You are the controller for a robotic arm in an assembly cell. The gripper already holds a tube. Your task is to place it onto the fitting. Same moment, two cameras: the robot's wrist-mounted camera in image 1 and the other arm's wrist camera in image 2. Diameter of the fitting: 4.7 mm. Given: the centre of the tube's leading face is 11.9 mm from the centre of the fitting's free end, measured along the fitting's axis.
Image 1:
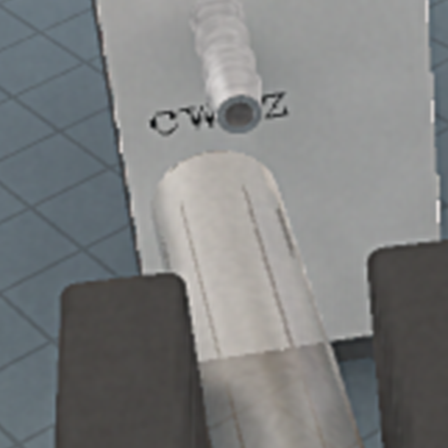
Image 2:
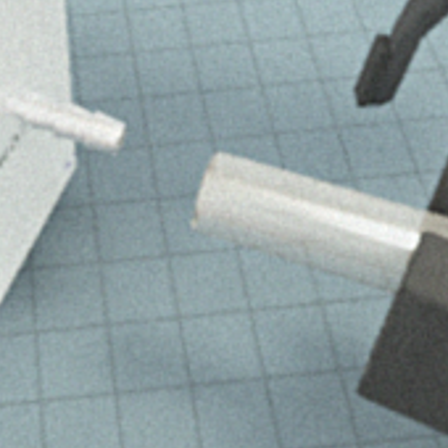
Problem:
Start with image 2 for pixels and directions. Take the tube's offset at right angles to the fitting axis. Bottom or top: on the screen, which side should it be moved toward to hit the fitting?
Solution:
top
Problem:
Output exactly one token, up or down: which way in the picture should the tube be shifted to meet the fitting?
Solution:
up
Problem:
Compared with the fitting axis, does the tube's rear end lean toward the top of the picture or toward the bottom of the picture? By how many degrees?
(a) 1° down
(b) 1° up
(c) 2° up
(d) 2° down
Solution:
c
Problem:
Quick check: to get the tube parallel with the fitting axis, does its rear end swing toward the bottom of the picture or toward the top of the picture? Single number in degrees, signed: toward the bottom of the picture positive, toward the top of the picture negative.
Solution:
+2
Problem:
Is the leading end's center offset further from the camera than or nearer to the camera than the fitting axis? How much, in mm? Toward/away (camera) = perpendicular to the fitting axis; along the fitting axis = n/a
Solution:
2 mm nearer
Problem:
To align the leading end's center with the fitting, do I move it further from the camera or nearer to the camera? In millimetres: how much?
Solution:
2 mm further
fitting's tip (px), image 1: [239, 114]
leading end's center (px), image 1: [214, 202]
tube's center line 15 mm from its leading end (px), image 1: [249, 326]
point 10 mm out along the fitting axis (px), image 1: [255, 185]
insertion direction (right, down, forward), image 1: [-0.06, -0.57, 0.82]
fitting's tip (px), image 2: [120, 139]
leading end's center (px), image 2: [204, 191]
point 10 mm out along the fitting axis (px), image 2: [199, 166]
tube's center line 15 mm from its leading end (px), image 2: [334, 230]
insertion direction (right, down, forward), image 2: [-0.91, -0.32, 0.27]
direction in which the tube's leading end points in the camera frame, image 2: [-0.93, -0.28, 0.25]
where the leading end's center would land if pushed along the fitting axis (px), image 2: [109, 158]
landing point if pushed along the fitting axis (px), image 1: [197, 117]
